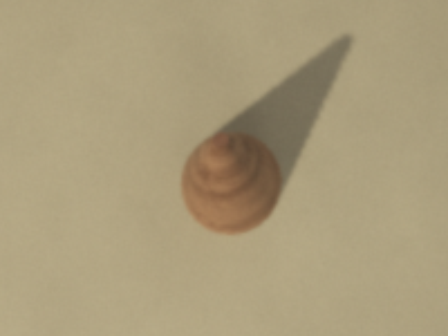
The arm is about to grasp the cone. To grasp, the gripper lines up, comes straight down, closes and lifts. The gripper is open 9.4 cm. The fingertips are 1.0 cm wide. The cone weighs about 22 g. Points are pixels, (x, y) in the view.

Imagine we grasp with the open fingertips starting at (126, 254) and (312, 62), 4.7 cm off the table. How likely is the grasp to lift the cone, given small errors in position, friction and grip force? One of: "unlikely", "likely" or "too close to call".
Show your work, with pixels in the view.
Way in: clear.
The fingers overlap it by 2.2 cm from their tips.
Width at the pads: 1.6 cm
Once gripped, the pads press on it about 15° from head-on.
Weight: about 22 g
Center of mass: (228, 171), 0.1 cm horizontally from the middle of where it's gripped
The pads can hold that.
Answer: likely
